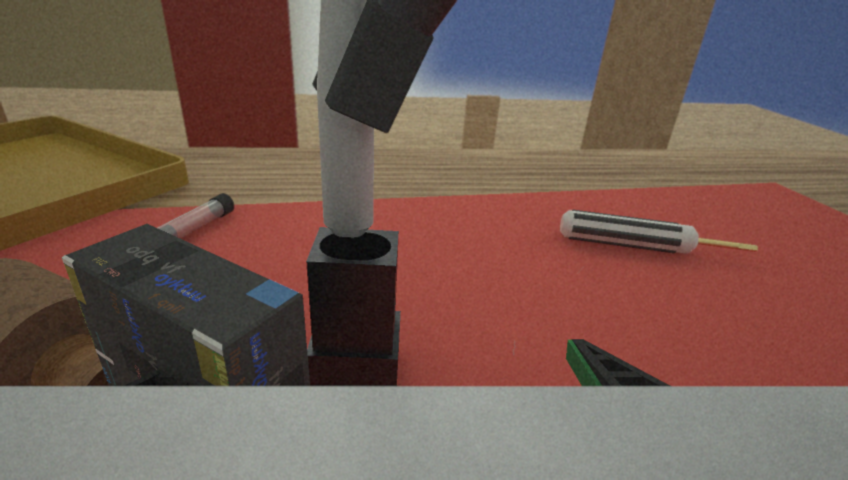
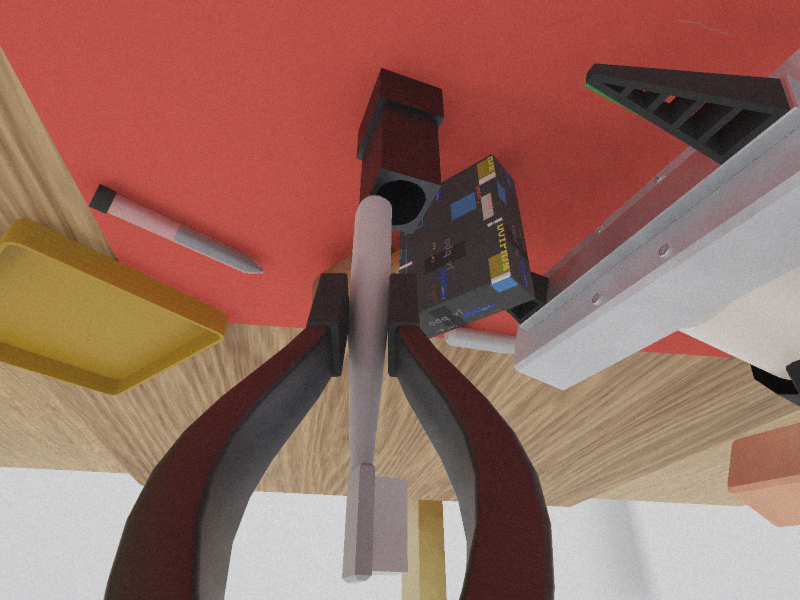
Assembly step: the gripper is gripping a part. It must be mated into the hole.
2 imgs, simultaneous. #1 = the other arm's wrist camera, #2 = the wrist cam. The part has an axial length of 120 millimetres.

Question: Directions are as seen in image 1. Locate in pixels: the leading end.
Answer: x=348, y=232
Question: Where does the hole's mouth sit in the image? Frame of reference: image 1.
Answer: x=355, y=245
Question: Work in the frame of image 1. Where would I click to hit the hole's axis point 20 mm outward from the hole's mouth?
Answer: x=355, y=187
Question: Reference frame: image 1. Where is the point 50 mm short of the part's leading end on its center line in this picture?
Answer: x=345, y=77
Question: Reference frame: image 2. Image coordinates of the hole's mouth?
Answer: x=398, y=203
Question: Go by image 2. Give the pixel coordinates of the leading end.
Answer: x=373, y=204
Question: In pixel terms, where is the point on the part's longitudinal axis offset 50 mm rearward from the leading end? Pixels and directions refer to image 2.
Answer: x=368, y=322
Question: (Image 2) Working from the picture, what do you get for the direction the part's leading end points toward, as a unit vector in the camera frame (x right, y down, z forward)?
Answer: [0.01, -0.84, 0.55]
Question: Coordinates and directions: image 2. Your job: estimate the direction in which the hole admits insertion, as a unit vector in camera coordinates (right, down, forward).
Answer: [0.01, -0.83, 0.55]
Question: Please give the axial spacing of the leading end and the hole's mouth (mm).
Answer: 0.2 mm
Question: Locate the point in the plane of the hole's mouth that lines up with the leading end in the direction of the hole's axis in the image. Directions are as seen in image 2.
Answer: x=373, y=204
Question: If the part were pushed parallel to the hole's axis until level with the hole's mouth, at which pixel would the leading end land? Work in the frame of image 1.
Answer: x=348, y=232
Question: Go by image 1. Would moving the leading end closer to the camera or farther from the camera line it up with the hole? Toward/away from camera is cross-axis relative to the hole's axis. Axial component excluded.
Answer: Closer
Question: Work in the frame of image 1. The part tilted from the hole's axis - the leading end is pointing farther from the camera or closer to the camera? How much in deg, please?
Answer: 0 degrees
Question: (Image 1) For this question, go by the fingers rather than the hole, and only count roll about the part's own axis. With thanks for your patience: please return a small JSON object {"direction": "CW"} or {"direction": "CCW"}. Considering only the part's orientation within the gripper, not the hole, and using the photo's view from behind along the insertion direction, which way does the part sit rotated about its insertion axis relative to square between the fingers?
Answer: {"direction": "CW"}
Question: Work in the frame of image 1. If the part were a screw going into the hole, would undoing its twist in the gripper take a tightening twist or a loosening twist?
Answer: It would take a loosening twist of 20 degrees.
